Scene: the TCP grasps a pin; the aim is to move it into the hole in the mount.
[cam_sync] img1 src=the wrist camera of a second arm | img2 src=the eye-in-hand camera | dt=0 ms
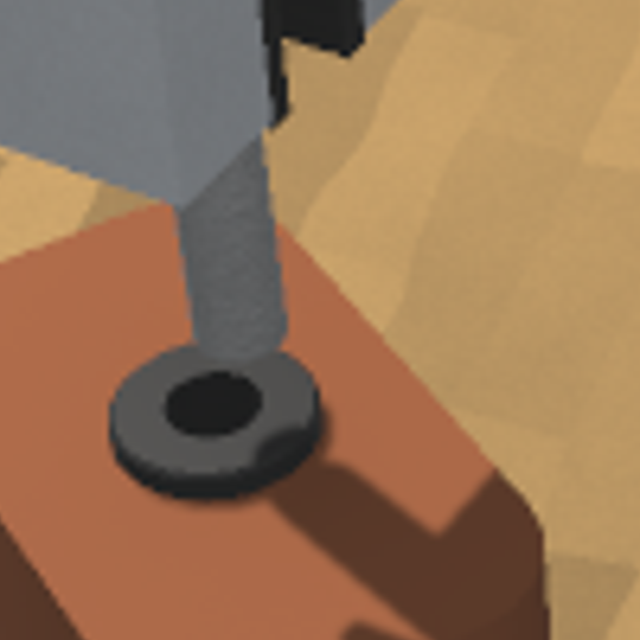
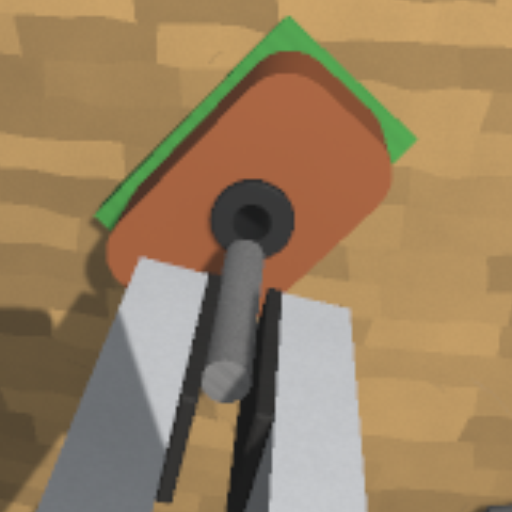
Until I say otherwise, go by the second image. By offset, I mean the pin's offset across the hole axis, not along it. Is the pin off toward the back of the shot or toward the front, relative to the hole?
Toward the back

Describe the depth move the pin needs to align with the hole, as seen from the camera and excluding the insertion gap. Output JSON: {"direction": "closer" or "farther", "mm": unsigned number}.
{"direction": "closer", "mm": 3.5}
